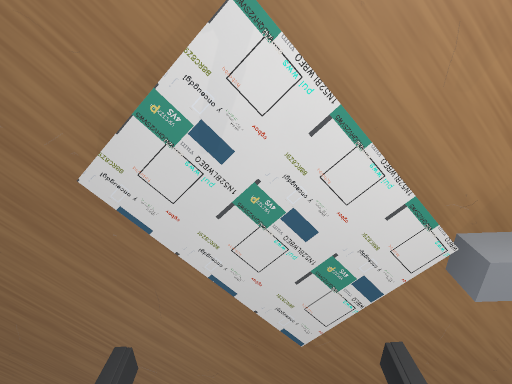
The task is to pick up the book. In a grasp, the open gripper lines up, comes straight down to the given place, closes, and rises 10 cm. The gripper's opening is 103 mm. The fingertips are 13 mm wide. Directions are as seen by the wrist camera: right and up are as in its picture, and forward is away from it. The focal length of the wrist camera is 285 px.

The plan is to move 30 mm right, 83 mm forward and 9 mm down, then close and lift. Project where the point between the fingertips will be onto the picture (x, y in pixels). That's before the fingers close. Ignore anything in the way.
(299, 300)

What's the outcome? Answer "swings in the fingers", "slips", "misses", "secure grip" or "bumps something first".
slips

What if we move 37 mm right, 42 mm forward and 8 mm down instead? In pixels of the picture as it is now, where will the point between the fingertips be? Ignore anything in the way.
(323, 326)

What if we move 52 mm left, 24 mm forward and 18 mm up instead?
(154, 291)
